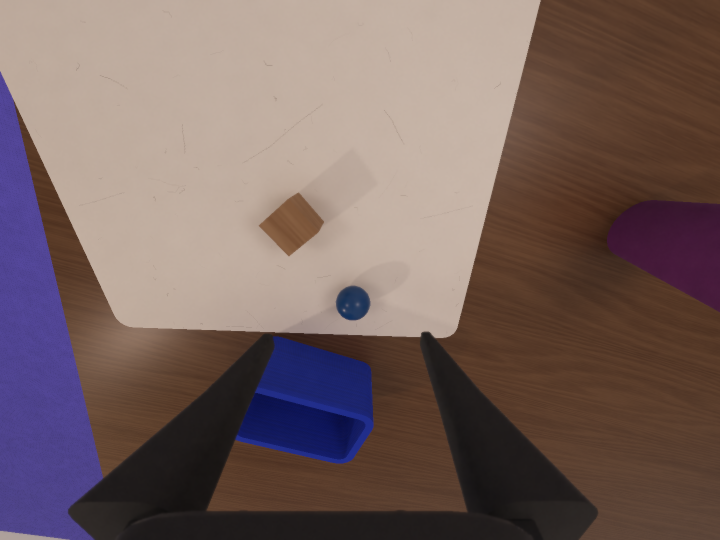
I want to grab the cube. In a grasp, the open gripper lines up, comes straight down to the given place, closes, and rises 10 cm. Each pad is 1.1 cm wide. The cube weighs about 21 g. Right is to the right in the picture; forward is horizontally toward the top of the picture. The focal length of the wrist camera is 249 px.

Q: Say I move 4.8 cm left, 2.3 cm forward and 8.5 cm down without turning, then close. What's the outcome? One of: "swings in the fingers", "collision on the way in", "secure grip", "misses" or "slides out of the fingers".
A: slides out of the fingers

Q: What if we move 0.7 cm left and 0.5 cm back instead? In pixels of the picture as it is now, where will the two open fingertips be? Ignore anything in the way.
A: (262, 347) and (406, 346)

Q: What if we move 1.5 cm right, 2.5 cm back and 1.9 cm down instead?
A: (311, 350) and (433, 348)
